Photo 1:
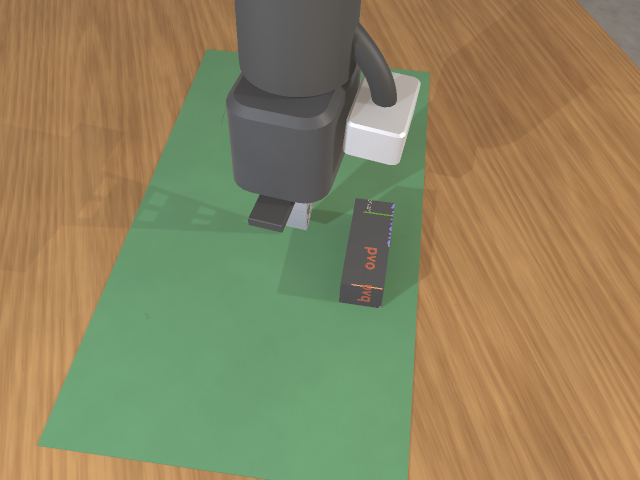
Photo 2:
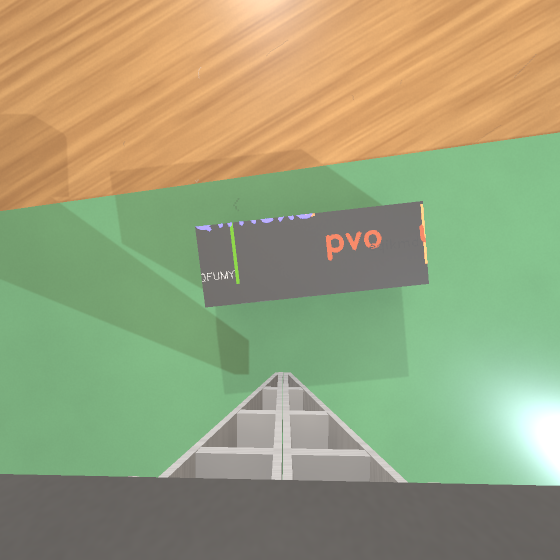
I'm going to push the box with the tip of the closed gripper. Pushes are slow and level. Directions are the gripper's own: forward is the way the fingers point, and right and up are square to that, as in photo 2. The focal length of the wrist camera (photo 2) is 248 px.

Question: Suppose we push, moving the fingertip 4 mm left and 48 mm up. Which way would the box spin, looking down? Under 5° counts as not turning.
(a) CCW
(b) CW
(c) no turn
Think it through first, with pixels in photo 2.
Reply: The push goes from [282, 390] to [274, 266].
In photo 2, it goes mostly up.
The center of mass is at [308, 256].
The push's line passes left of the center of mass.
Pushing up, left of the center of mass, turns it clockwise.
Answer: b

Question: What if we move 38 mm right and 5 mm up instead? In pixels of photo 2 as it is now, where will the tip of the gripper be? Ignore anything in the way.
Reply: [380, 379]

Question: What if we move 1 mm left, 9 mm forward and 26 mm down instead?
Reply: [280, 438]

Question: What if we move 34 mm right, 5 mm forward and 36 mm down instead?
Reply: [363, 468]

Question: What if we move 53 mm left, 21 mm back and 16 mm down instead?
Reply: [111, 471]

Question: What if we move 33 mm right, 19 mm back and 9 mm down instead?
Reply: [387, 451]
